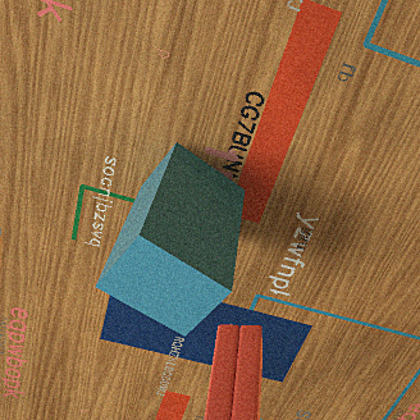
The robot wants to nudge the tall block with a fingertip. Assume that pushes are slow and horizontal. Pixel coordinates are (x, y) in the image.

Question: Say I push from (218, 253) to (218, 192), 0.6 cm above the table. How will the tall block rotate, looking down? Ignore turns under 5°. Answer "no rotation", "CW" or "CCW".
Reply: CCW
